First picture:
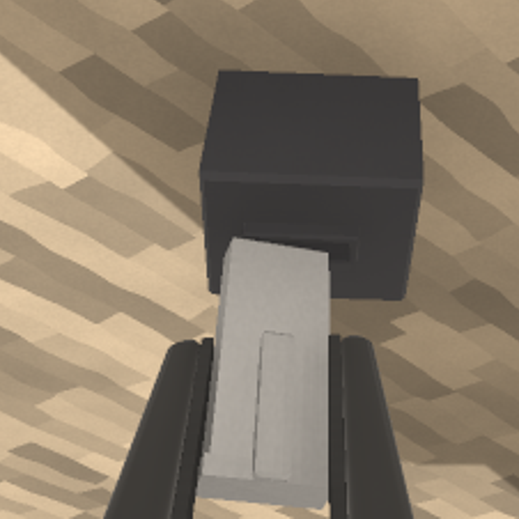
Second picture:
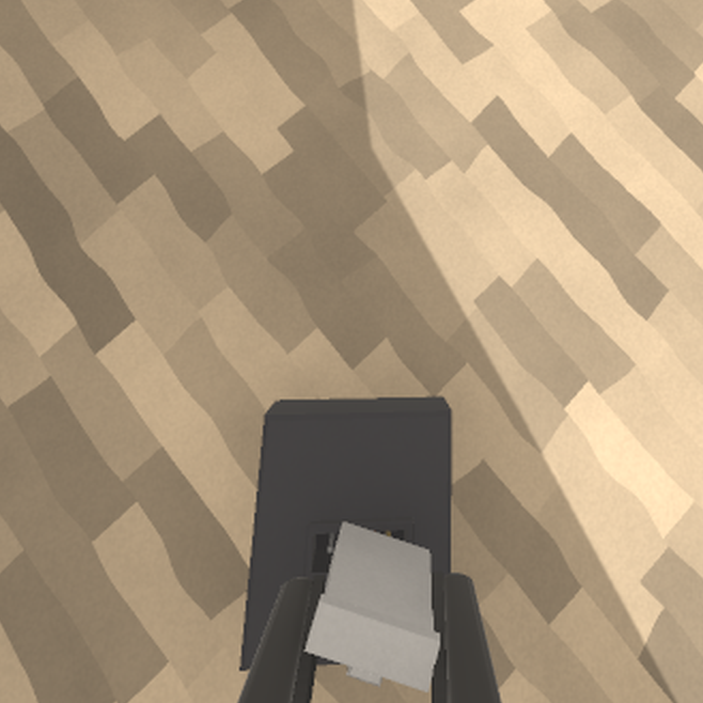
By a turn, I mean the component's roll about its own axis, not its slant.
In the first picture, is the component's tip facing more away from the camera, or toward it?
away

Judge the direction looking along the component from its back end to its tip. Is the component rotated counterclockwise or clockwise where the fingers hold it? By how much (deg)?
16° clockwise

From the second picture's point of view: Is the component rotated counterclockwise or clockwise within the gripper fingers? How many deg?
16° clockwise
